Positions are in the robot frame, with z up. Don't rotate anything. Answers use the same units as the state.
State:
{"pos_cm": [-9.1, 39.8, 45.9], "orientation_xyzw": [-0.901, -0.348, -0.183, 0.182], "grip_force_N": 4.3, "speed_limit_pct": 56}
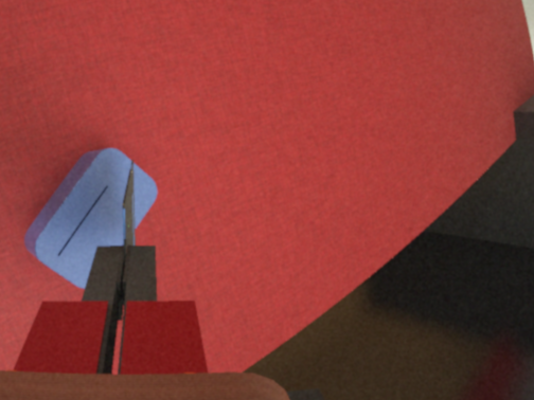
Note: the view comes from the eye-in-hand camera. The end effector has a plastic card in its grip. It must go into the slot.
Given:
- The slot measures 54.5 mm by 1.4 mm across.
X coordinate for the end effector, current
-9.1
